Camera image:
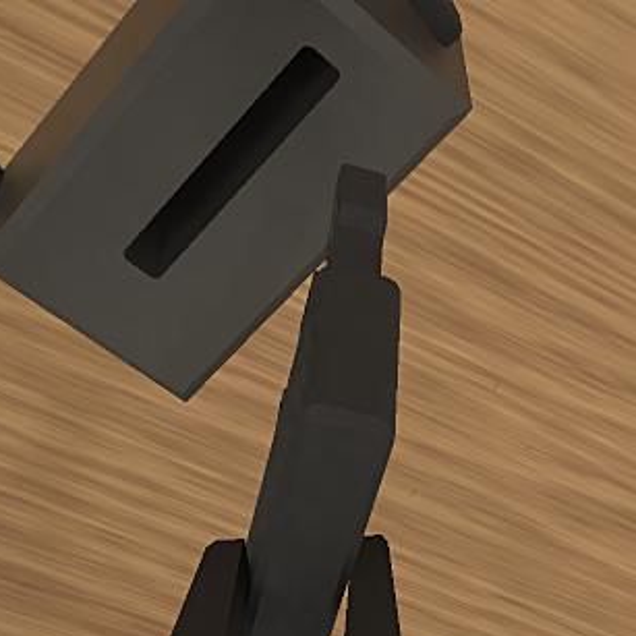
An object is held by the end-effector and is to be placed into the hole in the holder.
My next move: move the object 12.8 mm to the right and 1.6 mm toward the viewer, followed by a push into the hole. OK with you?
Not yet. That move goes the wrong way. Tilt the object's back end 4° to the right, pivoting on its leading end. Twist it 27° clockwise, as seen from its back end. Move the object 12.8 mm to the left and 1.6 mm toward the viewer. Then slide it straight in.

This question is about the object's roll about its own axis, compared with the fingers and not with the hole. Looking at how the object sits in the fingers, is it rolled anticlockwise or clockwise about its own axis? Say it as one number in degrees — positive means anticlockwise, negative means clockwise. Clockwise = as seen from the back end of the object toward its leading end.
-19
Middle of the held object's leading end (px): (329, 300)
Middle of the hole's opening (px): (227, 168)
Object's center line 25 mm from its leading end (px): (315, 430)
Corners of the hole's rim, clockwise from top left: (306, 42), (343, 74), (156, 281), (120, 255)
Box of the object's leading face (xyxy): [277, 162, 388, 421]
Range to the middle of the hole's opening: 19.1 cm
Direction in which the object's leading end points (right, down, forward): [-0.01, -0.69, 0.72]
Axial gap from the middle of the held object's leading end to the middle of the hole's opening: 26.0 mm
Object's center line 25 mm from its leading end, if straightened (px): (330, 433)
